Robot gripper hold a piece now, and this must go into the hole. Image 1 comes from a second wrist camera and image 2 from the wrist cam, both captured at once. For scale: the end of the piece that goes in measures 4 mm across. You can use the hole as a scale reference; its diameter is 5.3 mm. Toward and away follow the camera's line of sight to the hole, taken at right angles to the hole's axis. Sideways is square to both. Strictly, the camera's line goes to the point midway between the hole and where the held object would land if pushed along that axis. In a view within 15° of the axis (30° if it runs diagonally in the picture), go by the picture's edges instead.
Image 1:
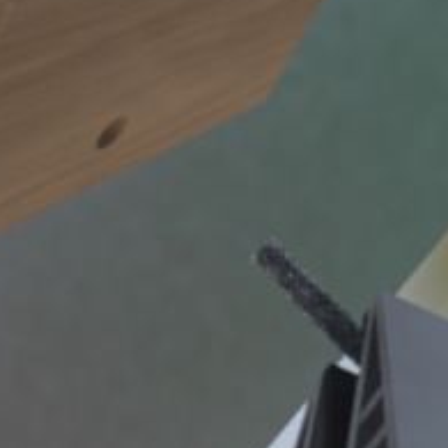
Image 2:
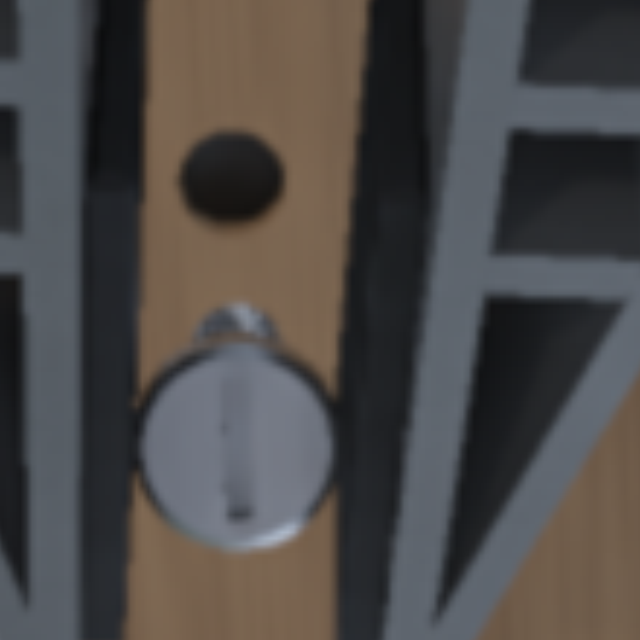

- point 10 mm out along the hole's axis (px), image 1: (169, 183)
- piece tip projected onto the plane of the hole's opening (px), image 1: (123, 128)
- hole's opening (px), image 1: (112, 133)
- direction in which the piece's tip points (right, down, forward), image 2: [-0.03, -0.17, 0.98]

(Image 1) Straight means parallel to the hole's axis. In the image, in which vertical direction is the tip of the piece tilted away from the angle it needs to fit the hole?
Up

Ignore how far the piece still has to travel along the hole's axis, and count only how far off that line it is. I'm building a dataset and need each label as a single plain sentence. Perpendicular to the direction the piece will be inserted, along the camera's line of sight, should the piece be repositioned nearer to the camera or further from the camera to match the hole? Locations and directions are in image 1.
It should be repositioned nearer to the camera.

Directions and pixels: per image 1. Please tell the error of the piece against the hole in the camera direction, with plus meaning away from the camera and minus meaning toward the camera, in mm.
+1.9 mm
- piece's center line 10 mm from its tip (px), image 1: (319, 307)
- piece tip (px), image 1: (262, 250)
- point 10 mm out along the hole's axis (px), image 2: (233, 225)
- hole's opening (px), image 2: (232, 183)
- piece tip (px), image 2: (235, 348)

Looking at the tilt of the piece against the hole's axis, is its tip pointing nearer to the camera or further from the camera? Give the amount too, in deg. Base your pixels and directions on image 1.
4.3 degrees further

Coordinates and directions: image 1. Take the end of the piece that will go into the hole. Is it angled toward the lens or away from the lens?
Away from the lens
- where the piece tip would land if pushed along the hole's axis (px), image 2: (233, 229)
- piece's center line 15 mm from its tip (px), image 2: (236, 409)
